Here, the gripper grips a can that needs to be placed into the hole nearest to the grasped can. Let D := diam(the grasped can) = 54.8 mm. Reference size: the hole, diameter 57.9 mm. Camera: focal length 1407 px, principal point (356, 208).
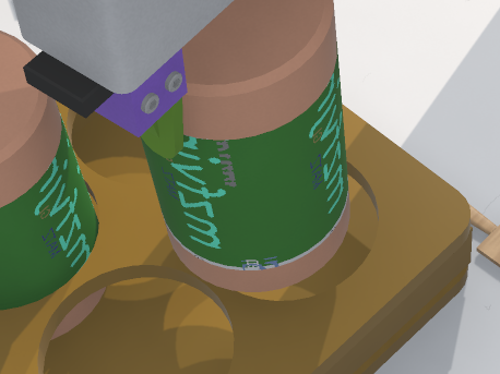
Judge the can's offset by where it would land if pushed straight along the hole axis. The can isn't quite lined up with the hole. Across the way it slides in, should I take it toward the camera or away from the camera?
away
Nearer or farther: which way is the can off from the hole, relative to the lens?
Nearer
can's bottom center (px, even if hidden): (259, 216)
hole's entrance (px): (285, 219)
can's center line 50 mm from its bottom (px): (240, 115)
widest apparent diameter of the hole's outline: 186 px
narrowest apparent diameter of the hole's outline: 155 px
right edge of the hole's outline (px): (377, 204)
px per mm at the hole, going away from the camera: 2.7
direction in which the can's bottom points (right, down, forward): [0.04, 0.55, 0.83]
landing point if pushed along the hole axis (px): (263, 239)
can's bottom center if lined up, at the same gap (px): (282, 196)
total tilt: 0.0 deg
